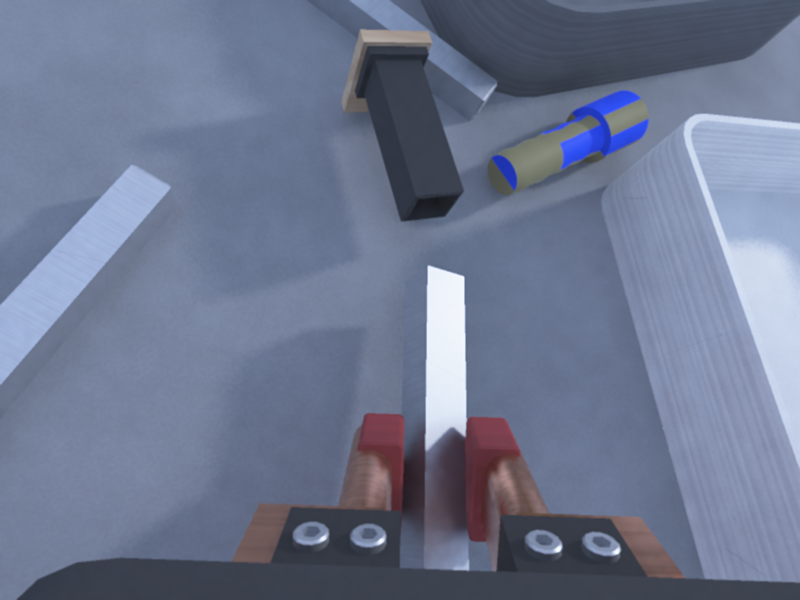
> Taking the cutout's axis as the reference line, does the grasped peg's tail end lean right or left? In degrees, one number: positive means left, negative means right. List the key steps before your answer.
Tip at (434, 276)
50 mm back along its center line: (432, 468)
If it were straight, that would be at (489, 462)
The difference has a component of 53.5 px left
At about 4.15 px/mm, that's 53.5 / 4.15 = 12.9 mm
Its tail end leans asin(12.9 / 50) = 15° that way, so its tip points right
=> 15
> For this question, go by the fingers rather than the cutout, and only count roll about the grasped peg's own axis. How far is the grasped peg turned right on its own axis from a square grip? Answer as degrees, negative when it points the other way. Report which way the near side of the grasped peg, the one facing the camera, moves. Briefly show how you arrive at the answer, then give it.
Across its tip, its midline runs from (418, 272) to (449, 281)
Square in the fingers, that would run from (416, 276) to (452, 277)
So it's rolled about 29° right
=> 29
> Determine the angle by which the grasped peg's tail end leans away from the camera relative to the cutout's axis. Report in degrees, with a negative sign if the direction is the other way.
-11
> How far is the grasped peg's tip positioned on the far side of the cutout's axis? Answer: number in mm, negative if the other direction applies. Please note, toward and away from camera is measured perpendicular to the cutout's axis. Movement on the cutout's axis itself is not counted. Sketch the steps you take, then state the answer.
Tip at (434, 276), cutout at (431, 207)
Gap along the axis ≈ 19.5 mm
Pushed straight in, it lands at (415, 213)
Its miss has a component of 0.6 px away from the camera
Scale that way ≈ 1.46 px/mm
Offset = 0.6 / 1.46 = 0.4 mm
=> 0.4
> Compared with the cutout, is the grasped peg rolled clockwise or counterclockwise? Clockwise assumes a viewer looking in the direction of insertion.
Clockwise
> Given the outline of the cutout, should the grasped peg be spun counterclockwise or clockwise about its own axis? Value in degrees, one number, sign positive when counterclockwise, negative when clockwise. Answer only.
14
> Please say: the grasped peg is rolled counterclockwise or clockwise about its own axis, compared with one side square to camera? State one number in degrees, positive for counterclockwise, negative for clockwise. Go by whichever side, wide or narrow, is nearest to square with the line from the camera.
-33
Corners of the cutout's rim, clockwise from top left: (419, 198), (458, 194), (443, 215), (406, 220)
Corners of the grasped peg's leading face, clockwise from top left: (409, 279), (428, 265), (459, 274), (439, 287)
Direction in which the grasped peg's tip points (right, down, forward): [0.03, -0.91, 0.41]
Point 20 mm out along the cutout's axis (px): (452, 272)
